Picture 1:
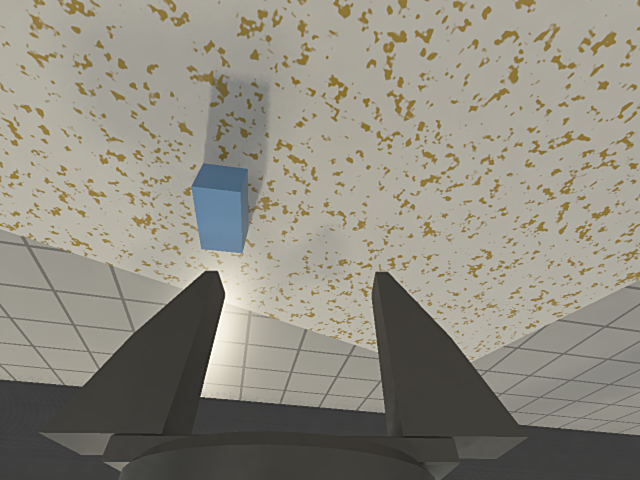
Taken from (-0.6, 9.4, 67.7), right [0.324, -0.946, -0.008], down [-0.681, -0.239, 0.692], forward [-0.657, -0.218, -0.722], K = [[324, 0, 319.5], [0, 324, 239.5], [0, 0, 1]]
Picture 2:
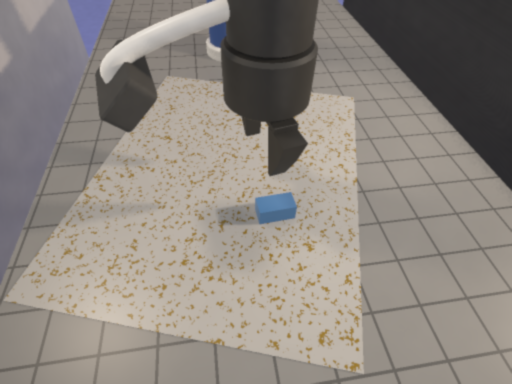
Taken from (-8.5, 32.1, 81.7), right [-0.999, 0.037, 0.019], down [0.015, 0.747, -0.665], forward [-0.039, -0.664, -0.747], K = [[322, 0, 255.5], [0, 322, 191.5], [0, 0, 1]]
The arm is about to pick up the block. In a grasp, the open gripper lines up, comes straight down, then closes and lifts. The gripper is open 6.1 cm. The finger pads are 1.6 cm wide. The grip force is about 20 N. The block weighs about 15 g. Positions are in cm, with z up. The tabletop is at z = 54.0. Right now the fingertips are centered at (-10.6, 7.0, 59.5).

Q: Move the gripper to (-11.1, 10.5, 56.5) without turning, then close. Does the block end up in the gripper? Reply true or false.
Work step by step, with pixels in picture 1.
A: Open fingertips: (155, 221) and (289, 221)
Their height above the table: 2.5 cm
Way in: clear.
Between the pads: nothing. They close 0.6 cm short of it.
Answer: false

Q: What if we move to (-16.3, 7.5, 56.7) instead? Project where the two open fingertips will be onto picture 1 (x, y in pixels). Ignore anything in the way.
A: (210, 301) and (316, 302)

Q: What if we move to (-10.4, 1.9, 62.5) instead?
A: (343, 371) and (510, 372)
